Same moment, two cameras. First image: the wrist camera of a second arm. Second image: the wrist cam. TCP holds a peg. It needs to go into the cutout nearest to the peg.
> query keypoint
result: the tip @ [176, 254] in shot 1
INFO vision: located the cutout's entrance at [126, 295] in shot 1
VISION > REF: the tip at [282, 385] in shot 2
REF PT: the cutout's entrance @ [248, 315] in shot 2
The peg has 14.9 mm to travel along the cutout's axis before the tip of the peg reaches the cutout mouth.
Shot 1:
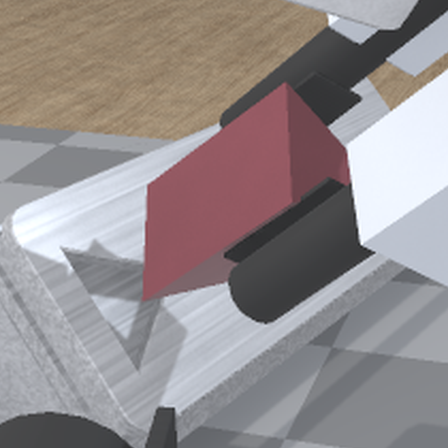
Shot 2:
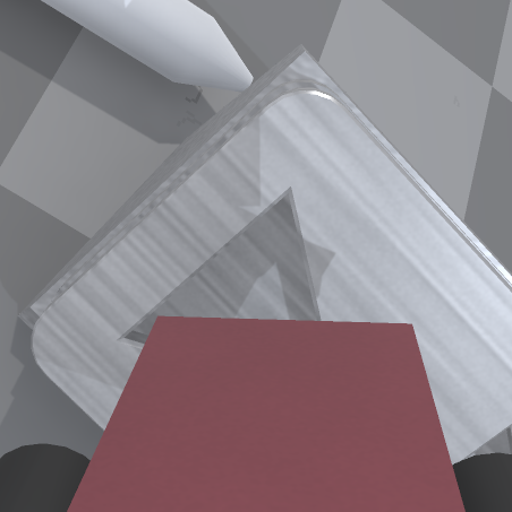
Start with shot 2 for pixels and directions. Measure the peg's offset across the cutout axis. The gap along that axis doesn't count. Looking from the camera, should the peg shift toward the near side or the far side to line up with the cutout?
Near side

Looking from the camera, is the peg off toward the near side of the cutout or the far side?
Far side

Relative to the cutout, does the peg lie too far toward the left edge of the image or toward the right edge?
It lies too far toward the right edge.

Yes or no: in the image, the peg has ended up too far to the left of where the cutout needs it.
No

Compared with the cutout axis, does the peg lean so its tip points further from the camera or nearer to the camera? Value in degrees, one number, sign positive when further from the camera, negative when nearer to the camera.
-1

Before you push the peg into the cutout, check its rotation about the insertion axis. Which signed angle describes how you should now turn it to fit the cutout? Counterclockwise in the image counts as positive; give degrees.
+42°

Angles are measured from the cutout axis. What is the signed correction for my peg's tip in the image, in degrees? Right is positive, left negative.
-3°
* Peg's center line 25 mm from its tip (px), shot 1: [243, 208]
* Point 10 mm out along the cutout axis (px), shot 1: [150, 276]
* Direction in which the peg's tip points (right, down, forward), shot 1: [-0.66, 0.51, 0.55]
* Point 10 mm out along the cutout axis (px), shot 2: [246, 343]
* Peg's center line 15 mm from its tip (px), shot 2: [277, 447]
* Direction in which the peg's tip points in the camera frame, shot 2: [0.14, -0.27, 0.95]
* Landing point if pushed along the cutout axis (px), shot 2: [280, 339]
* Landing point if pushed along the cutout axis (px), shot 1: [138, 283]

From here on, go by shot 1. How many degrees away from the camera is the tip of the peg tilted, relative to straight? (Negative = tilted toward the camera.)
2°
